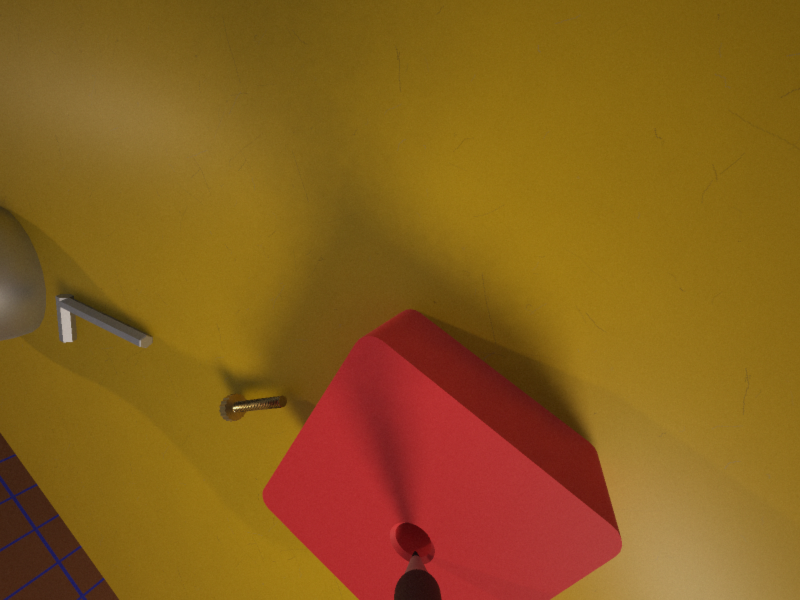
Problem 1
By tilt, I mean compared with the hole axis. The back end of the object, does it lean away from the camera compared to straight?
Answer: No

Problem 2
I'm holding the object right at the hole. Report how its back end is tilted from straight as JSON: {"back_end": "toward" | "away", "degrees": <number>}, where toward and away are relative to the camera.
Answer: {"back_end": "toward", "degrees": 30.8}

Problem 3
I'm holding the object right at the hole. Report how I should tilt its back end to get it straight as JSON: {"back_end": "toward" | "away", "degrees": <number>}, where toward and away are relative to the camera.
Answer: {"back_end": "away", "degrees": 30.8}

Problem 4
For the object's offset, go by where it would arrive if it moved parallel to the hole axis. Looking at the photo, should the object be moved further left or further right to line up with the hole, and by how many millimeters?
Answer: Further left, 2.3 mm

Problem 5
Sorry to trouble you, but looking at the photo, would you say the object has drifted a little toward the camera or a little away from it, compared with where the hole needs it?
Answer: away

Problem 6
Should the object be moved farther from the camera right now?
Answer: No

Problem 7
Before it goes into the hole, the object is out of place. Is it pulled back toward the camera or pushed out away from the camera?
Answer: Pushed out

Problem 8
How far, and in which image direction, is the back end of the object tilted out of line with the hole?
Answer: 10.5° to the right
